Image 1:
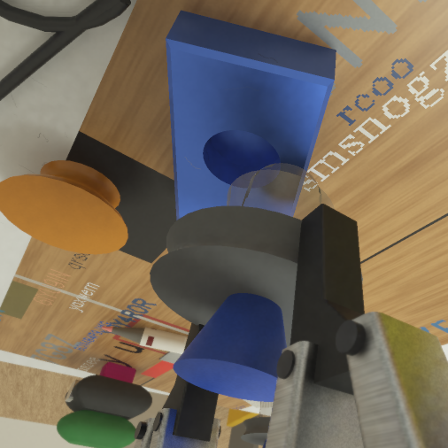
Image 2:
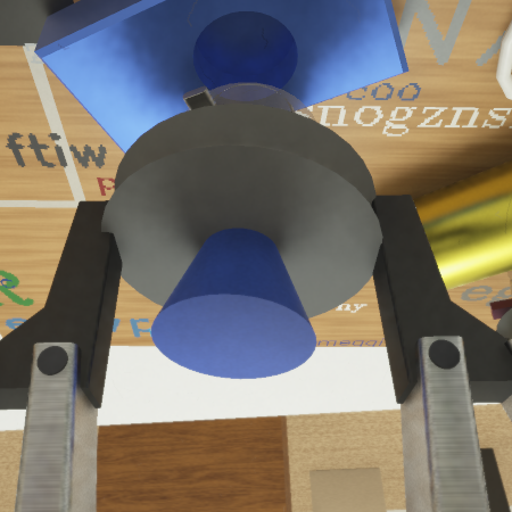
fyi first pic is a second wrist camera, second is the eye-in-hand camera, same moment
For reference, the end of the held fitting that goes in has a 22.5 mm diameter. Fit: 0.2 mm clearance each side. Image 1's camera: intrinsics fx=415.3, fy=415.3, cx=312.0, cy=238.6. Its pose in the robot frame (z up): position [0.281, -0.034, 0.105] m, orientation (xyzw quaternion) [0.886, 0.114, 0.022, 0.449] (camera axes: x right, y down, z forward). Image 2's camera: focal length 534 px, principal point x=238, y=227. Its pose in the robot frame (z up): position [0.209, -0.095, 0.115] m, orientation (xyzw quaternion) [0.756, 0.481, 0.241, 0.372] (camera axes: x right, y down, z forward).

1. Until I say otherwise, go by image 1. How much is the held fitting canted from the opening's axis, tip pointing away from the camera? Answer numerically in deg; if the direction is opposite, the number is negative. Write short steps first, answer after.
If it were straight, the held fitting would be seen about 47° from end-on
It's seen about 48° from end-on
Its back end leans 48 - 47 = 1° away from the camera, so its tip points toward the camera
Answer: -1
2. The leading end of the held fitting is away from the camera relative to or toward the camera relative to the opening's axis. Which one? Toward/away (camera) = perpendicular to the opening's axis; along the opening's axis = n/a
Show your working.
Image 1: tip at x=287, y=186, opening at x=242, y=161
Image 2: tip at x=250, y=118, opening at x=245, y=59
Let g be the gap along the axis, d the offset away from image 1's camera, and s the offset to the right in image 1
s ≈ 14.7 mm
In image 1 it looks 3.8 mm out along the axis: 0.7 g + 0.71 d - 0.06 s = 3.8
In image 2 it looks 1.0 mm across the axis (right is positive): -0.92 d + 0.4 s = 1.0
Solving: g = 1.3 mm, d = 5.3 mm
Answer: Away
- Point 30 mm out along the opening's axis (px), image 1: x=222, y=243
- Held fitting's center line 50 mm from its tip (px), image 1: x=245, y=338
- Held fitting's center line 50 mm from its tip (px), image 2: x=237, y=289
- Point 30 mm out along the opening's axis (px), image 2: x=247, y=157
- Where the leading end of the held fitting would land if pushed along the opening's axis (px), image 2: x=250, y=114
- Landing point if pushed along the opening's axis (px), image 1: x=287, y=183
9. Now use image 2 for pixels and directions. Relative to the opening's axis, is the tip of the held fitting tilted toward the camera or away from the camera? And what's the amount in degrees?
Away, 4°
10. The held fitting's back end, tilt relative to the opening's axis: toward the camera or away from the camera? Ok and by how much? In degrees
Toward, 4°
